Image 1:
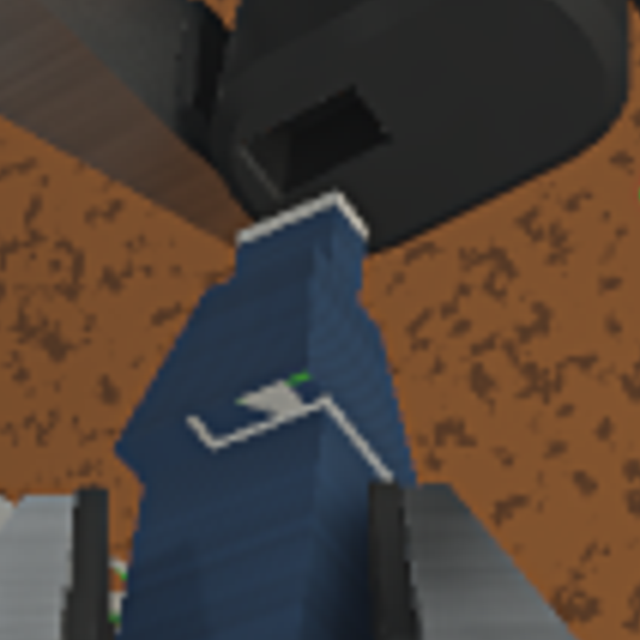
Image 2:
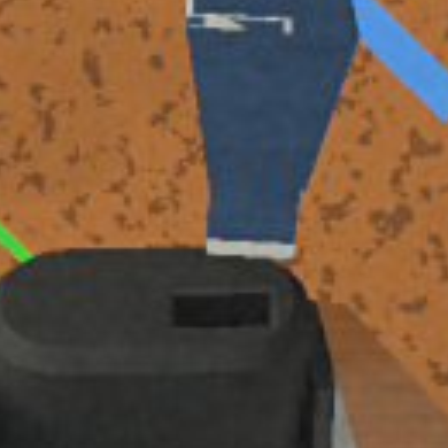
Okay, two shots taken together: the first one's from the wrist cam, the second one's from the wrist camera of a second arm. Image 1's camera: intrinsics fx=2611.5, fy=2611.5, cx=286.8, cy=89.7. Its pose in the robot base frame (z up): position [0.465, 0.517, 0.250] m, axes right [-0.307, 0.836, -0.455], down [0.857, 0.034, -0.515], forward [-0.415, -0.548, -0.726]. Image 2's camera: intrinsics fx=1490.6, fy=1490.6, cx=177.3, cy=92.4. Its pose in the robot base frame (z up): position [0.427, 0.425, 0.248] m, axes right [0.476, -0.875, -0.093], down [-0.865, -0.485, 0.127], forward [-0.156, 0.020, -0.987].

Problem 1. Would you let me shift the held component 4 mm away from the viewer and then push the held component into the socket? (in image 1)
Not yet. That move goes the wrong way. Tilt the held component's rear end 5° toward the viewer, pivoting on its tip. Turn it 3° anticlockwise, as seen from its rear end. Shift the held component 4 mm toward the viewer. Then slide it straight in.
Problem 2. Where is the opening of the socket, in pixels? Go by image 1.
(315, 145)
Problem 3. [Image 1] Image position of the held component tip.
(303, 228)
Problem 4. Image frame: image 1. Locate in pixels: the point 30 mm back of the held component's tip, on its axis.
(263, 533)
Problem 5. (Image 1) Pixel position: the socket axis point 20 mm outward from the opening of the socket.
(290, 307)
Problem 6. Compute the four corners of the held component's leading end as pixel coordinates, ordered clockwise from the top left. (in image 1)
(243, 230), (337, 190), (364, 226), (271, 265)
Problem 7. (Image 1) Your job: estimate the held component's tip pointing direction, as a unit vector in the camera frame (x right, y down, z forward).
[0.09, -0.60, 0.80]
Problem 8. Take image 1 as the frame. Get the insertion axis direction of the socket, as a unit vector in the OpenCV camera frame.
[0.09, -0.52, 0.85]
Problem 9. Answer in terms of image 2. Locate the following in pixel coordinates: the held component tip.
(249, 245)
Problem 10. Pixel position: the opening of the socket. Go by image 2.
(224, 307)
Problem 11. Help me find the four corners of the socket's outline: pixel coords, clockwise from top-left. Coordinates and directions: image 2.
(174, 291), (271, 290), (275, 323), (175, 324)
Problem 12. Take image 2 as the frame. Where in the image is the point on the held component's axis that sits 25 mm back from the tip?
(269, 6)
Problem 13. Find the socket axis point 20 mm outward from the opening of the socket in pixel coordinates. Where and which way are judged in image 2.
(228, 131)
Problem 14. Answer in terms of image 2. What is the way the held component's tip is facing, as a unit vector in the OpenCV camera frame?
[-0.05, 0.90, 0.43]
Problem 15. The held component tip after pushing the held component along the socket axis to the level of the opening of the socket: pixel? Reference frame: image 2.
(247, 288)
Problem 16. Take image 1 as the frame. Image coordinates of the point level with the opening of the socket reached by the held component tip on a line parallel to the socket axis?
(309, 188)
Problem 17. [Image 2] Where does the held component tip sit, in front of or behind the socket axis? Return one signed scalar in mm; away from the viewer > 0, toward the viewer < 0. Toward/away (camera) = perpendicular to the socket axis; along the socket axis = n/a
3
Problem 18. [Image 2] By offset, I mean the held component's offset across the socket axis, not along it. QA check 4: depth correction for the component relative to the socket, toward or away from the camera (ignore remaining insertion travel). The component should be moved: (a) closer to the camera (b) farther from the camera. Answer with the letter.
a
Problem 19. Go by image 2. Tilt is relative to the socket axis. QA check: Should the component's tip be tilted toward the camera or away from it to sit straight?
The tip should be tilted 5° away from the camera.
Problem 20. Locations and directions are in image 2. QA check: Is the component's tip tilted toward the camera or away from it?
The tip is tilted 5° toward the camera.
